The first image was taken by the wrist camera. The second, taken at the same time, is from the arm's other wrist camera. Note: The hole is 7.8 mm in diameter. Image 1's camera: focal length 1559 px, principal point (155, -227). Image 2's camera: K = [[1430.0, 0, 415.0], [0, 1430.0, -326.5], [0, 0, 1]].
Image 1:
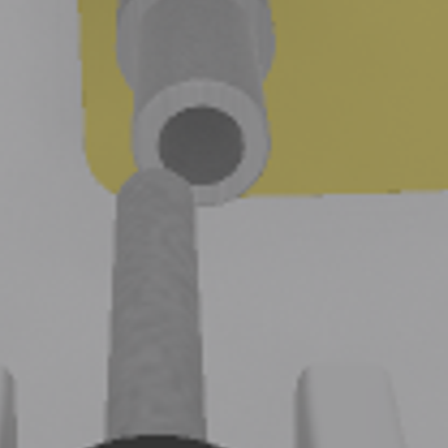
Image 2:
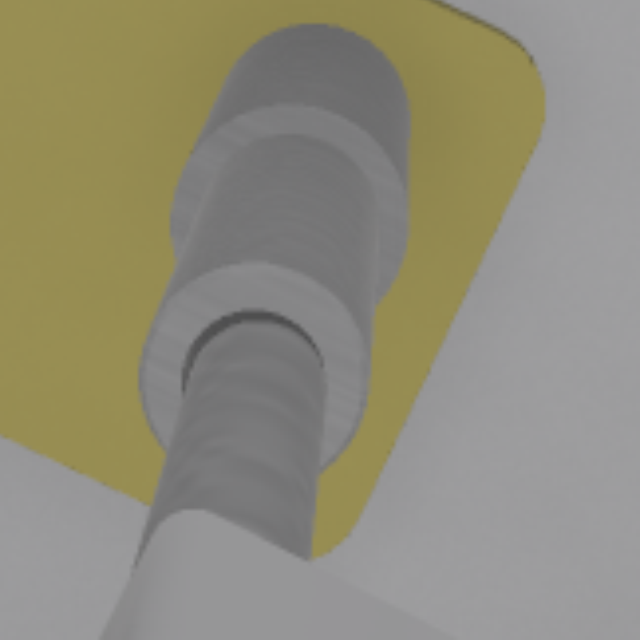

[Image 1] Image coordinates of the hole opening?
(201, 146)
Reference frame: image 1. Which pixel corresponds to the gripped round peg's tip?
(155, 203)
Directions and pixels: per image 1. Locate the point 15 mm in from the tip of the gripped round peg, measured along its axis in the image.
(155, 304)
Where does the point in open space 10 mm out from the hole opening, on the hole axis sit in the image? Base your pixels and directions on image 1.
(204, 203)
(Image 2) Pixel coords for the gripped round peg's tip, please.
(257, 390)
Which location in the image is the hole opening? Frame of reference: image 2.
(253, 382)
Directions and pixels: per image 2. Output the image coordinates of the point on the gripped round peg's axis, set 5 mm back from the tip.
(246, 448)
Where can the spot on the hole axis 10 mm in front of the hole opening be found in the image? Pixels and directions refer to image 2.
(229, 488)
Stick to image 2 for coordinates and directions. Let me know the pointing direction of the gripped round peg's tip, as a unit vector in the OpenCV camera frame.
[-0.01, -0.01, 1.00]
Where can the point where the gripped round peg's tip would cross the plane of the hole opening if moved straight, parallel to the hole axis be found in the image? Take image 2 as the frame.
(275, 307)
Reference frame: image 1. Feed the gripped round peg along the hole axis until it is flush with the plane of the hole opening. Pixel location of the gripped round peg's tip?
(155, 153)
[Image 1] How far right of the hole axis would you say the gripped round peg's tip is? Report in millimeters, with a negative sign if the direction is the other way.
-4.1
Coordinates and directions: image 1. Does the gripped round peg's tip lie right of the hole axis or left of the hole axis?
left
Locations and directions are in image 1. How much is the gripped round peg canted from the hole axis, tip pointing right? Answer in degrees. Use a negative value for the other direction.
0
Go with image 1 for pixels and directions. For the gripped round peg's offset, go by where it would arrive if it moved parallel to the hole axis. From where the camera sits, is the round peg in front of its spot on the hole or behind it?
behind
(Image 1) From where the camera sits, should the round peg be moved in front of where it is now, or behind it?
in front
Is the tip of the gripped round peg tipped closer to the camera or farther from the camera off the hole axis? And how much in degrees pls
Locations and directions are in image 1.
1° farther
